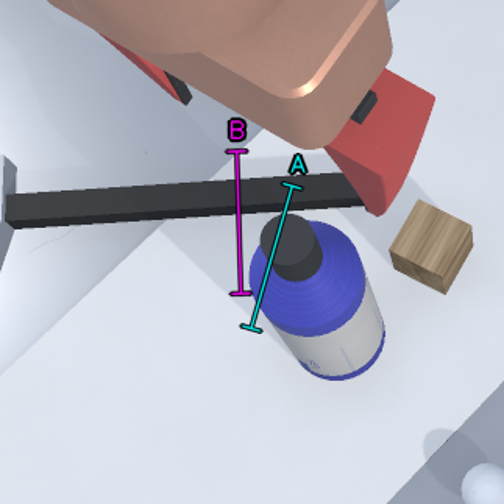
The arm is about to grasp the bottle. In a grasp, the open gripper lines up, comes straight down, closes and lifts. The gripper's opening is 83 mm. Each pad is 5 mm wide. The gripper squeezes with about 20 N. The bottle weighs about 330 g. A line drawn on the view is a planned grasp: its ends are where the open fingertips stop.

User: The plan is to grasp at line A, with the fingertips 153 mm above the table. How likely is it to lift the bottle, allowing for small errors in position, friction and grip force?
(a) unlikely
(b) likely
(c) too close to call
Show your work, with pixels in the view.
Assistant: Open fingertips: (251, 328) and (292, 186)
Way in: clear.
The fingers overlap it by 33 mm from their tips.
They meet a corner or a slope.
That's too steep for friction to hold.
Answer: a
